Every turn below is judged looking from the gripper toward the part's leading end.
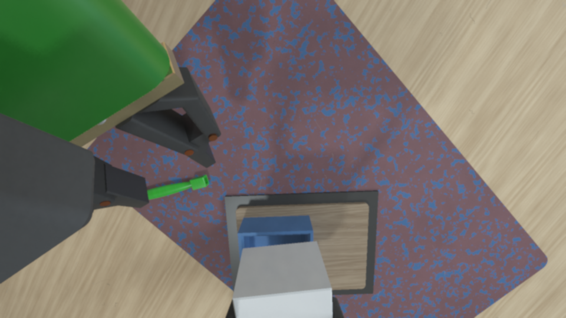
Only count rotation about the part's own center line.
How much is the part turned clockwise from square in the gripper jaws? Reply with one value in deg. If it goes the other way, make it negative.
-4.4
